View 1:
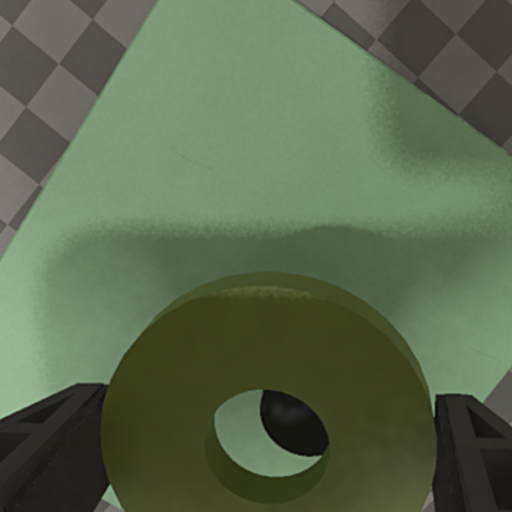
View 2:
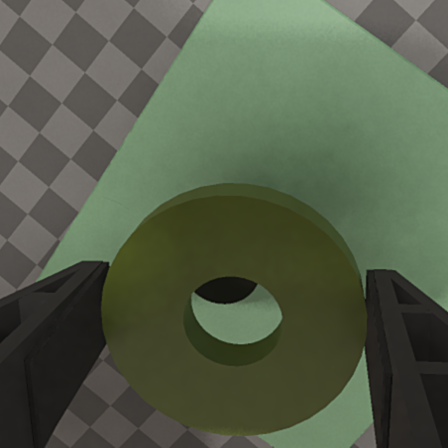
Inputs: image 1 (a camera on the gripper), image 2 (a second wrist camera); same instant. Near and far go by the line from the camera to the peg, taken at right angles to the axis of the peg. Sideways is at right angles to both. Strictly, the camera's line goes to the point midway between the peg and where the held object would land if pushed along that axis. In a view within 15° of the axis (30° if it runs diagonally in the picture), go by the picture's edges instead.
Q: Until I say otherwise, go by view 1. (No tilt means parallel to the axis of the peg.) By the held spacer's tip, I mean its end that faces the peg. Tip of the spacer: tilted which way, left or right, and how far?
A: 4° to the right
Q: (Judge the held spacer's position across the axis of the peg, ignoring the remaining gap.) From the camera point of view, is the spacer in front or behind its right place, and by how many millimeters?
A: In front, 2 mm
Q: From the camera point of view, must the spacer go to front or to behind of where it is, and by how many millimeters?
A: To behind, 2 mm
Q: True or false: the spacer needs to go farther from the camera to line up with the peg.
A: True
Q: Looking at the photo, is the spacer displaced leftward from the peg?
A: Yes
